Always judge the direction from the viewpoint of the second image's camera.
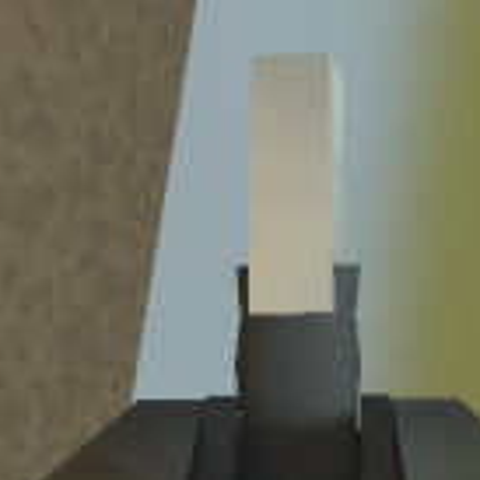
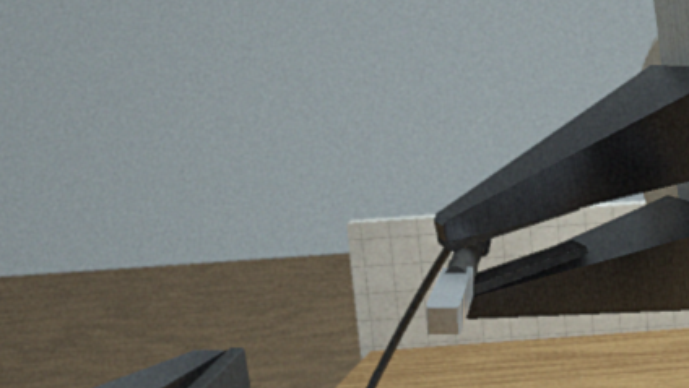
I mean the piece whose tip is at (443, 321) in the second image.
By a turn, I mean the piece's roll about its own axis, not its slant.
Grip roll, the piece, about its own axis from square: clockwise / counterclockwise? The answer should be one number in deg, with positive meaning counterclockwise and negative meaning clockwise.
-9.7
